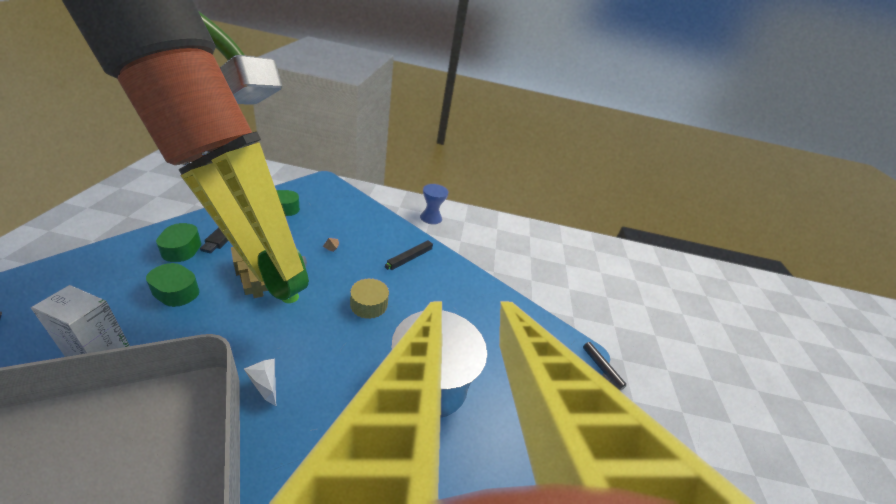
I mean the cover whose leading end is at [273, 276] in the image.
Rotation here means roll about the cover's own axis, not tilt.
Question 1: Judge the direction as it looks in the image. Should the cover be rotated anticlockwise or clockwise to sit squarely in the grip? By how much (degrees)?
anticlockwise, 9°

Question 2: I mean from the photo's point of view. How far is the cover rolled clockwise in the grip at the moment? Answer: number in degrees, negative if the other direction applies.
+9

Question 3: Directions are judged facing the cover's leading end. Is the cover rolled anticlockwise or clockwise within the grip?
clockwise

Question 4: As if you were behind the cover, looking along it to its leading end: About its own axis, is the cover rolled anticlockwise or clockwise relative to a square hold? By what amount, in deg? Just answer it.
anticlockwise, 9°
